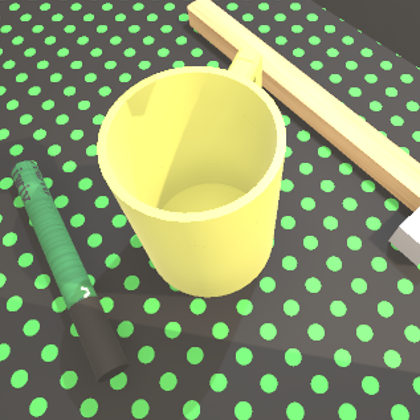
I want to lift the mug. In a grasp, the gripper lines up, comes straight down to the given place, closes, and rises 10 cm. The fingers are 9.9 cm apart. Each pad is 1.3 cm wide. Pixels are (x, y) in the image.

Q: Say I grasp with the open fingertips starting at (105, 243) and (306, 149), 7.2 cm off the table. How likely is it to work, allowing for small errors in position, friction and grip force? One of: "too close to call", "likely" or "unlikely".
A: likely
